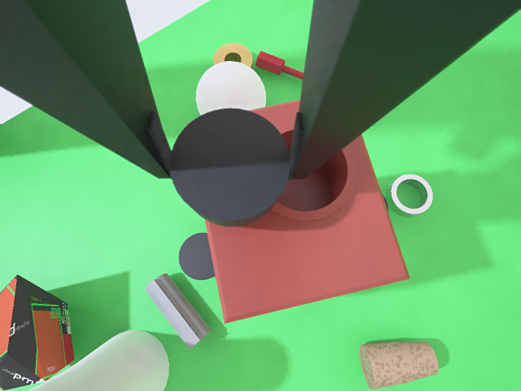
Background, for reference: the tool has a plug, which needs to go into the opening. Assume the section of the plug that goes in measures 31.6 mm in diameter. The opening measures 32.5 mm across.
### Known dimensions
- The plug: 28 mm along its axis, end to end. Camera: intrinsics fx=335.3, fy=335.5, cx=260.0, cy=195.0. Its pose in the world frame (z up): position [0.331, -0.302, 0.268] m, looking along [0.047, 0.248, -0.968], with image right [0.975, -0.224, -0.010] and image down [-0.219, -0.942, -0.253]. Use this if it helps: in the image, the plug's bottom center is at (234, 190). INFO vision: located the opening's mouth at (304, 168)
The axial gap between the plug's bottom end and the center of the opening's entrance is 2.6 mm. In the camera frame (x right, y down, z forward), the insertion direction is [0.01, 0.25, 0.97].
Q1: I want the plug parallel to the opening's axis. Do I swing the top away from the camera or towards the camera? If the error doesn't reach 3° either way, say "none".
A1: none
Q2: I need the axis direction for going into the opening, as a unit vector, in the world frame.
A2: [0.00, 0.00, -1.00]
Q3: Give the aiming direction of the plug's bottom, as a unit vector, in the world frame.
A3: [-0.05, -0.01, -1.00]
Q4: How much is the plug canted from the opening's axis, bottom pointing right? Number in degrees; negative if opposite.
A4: -3
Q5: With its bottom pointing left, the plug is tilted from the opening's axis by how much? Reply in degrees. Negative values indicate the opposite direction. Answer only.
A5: 3
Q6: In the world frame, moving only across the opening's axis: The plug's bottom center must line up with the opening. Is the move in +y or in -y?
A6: +y
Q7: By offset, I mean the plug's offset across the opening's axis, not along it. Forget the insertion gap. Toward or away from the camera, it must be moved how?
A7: Away from the camera
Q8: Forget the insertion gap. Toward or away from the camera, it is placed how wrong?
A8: Too much toward the camera
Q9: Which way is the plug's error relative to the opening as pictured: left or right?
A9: Left
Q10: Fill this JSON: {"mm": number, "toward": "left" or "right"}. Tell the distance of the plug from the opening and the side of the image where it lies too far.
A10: {"mm": 24.9, "toward": "left"}
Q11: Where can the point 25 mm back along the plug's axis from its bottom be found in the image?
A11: (230, 165)
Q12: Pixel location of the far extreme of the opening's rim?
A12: (305, 128)
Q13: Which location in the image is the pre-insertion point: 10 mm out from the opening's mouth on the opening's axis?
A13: (307, 158)
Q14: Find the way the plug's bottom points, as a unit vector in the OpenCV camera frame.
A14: [-0.04, 0.27, 0.96]
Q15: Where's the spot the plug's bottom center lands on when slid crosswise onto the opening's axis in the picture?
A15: (304, 166)
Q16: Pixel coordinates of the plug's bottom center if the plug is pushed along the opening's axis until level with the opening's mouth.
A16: (234, 192)
